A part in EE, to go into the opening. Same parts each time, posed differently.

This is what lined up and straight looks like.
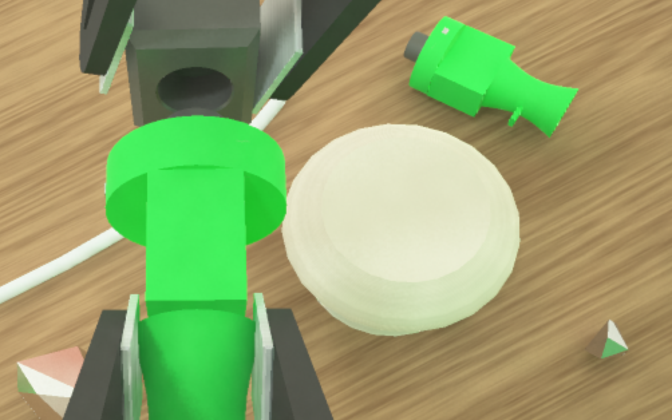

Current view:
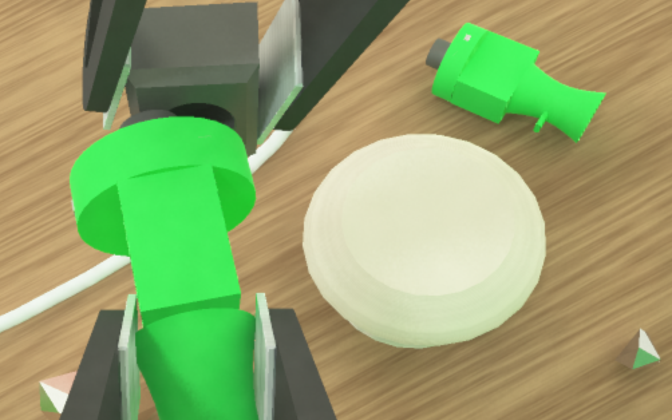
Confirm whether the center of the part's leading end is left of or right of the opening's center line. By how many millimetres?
9.3 mm left
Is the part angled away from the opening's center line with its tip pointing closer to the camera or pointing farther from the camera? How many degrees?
1° closer
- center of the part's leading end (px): (149, 128)
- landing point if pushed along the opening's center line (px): (149, 118)
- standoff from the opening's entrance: 2.3 mm

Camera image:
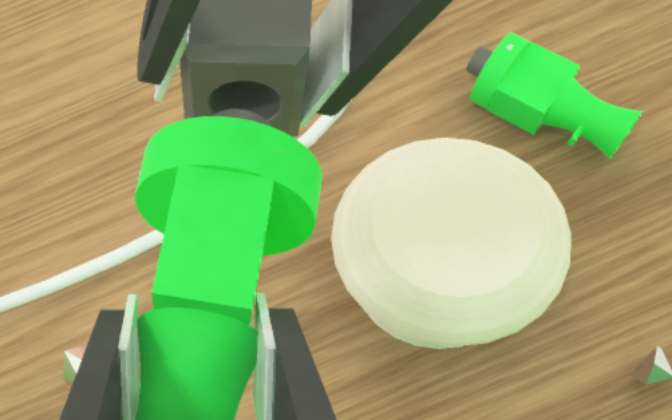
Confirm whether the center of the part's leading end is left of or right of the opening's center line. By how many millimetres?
0.5 mm left
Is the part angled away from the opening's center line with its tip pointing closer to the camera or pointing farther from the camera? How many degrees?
0°
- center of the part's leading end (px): (240, 128)
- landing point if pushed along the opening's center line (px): (243, 78)
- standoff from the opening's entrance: 11.4 mm

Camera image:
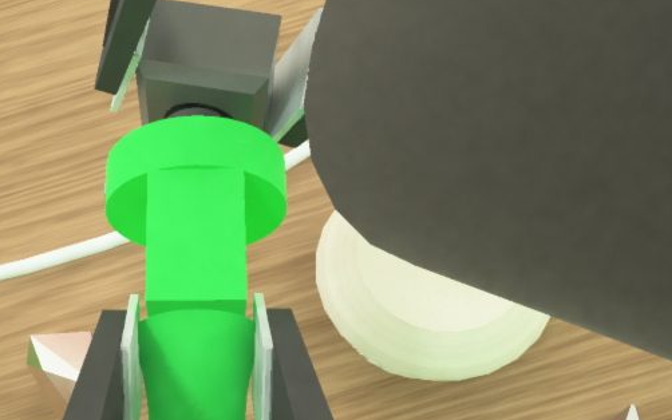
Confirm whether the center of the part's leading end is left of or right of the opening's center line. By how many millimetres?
1.2 mm left
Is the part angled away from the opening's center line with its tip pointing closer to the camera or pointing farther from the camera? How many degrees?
3° farther
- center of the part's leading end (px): (195, 126)
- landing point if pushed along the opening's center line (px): (197, 118)
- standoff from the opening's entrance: 1.9 mm

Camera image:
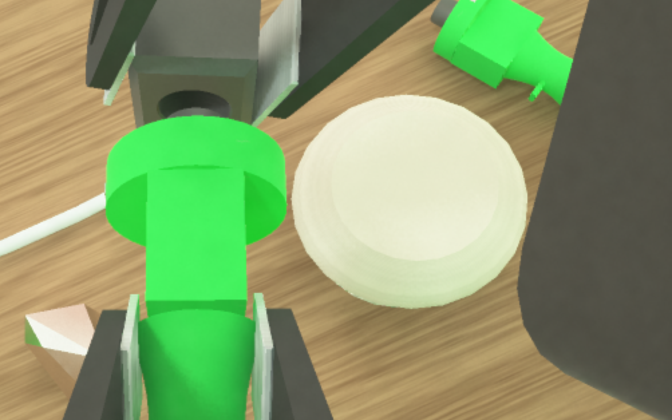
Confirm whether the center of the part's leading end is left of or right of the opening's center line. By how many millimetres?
0.4 mm right
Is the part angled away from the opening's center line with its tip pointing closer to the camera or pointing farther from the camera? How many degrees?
6° farther
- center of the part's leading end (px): (195, 126)
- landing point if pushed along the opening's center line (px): (197, 90)
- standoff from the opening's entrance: 7.8 mm

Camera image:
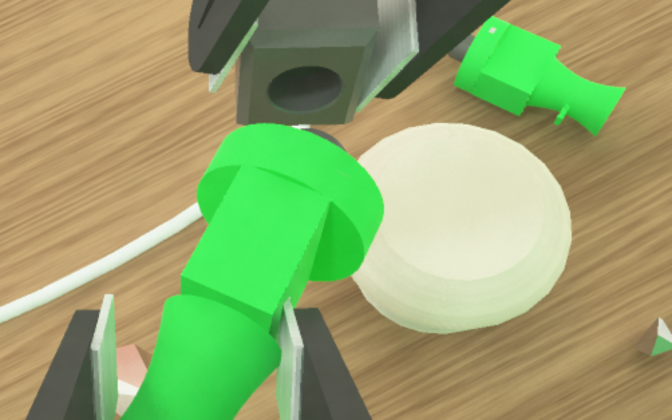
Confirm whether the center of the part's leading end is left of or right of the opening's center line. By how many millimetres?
1.9 mm right
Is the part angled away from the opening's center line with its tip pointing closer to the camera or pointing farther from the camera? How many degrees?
8° farther
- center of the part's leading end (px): (317, 150)
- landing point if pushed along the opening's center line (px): (314, 89)
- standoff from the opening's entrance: 14.2 mm

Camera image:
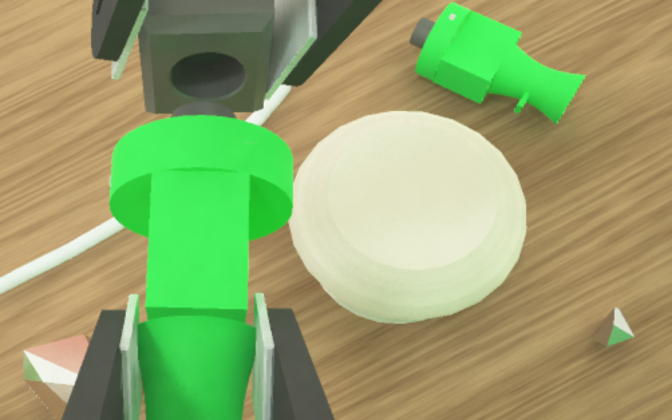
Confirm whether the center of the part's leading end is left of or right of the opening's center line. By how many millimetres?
0.9 mm left
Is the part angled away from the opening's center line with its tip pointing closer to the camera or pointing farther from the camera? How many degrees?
3° closer
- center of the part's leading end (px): (203, 118)
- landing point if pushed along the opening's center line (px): (203, 72)
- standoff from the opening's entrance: 10.6 mm

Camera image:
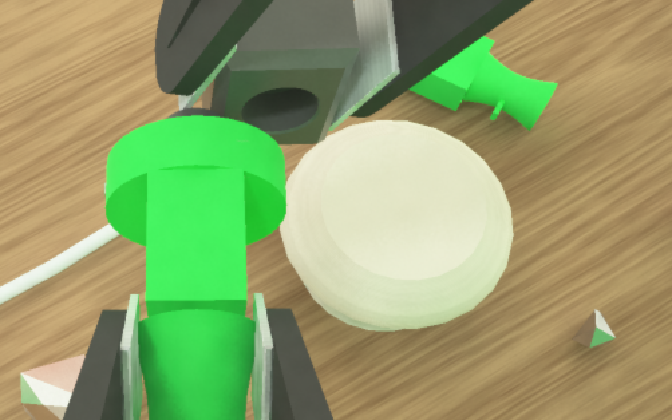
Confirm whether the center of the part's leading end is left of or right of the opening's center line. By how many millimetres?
16.4 mm left
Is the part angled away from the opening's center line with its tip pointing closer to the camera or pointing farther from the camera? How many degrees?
2° farther
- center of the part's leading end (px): (195, 126)
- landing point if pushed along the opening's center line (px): (195, 124)
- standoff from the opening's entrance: 0.5 mm
